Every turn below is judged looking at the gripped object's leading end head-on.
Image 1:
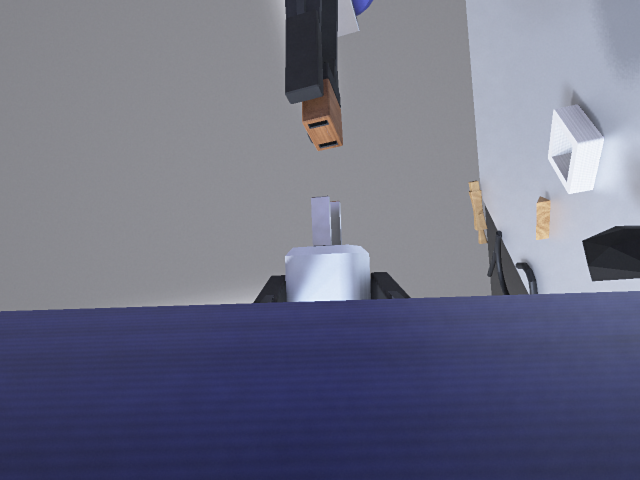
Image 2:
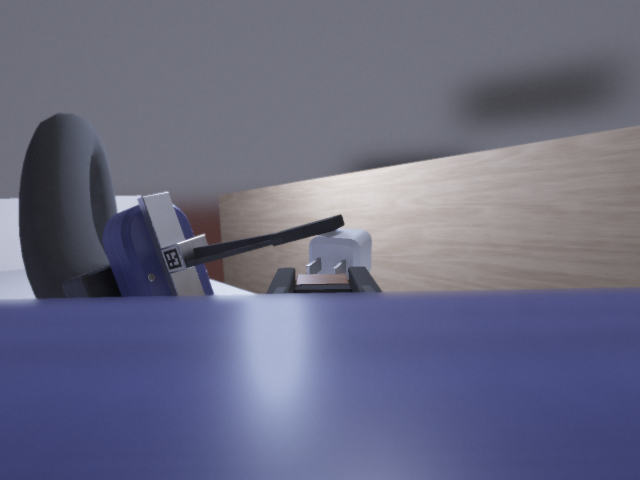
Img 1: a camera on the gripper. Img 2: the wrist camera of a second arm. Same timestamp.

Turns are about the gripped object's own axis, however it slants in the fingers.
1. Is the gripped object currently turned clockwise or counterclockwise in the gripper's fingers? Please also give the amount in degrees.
clockwise, 18.3°

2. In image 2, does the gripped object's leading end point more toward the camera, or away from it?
toward

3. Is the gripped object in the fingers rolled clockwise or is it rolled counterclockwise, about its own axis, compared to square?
clockwise
